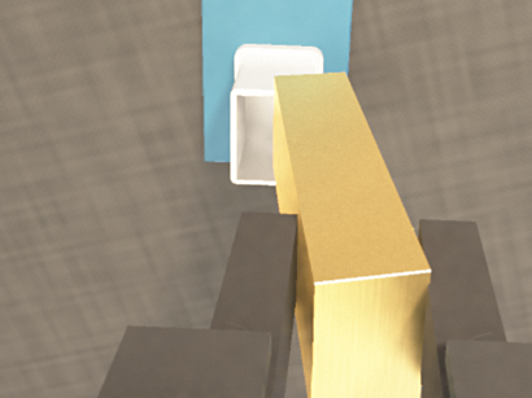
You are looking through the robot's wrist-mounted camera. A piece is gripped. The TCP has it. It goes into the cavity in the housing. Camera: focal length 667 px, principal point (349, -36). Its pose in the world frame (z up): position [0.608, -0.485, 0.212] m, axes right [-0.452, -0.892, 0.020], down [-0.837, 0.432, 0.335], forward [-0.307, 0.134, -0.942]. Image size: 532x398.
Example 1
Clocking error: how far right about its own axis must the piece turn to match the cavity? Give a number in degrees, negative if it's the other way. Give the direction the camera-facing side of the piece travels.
1
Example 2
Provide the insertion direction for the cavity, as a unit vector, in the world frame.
[0.00, 0.00, -1.00]
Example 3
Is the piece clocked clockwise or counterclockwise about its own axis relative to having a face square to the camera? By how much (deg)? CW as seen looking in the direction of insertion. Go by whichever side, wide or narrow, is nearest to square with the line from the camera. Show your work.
Across its tip, its midline runs from (273, 121) to (343, 117)
Square to the camera, that would run from (274, 129) to (342, 109)
So it's rolled about 15° clockwise
Final answer: 15 degrees clockwise
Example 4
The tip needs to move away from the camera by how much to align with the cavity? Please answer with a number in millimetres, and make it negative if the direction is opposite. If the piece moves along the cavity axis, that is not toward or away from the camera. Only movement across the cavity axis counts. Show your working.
Tip at (308, 119), cavity at (271, 139)
Gap along the axis ≈ 6.0 mm
Pushed straight in, it lands at (309, 108)
Its miss has a component of 35.1 px closer to the camera
Scale that way ≈ 2.97 px/mm
Offset = 35.1 / 2.97 = 11.8 mm
Final answer: 11.8
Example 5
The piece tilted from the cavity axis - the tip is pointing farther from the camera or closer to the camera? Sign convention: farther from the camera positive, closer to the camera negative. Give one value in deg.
4
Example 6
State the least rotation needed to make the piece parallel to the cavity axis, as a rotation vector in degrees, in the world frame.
[-10, 2, 0]
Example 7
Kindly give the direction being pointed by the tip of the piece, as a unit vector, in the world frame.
[0.03, 0.18, -0.98]
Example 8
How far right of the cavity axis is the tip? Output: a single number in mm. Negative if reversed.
9.8
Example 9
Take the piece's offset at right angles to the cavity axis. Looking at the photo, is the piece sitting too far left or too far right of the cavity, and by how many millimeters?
Too far right, 9.8 mm
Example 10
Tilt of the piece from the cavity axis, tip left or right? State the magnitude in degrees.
9 degrees left
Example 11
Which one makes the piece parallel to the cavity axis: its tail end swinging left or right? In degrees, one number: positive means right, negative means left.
-9
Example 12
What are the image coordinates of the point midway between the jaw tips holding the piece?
(356, 254)
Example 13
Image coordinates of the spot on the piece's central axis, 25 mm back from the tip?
(322, 170)
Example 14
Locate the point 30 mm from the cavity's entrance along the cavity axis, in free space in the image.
(261, 209)
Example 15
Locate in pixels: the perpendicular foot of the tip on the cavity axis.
(269, 152)
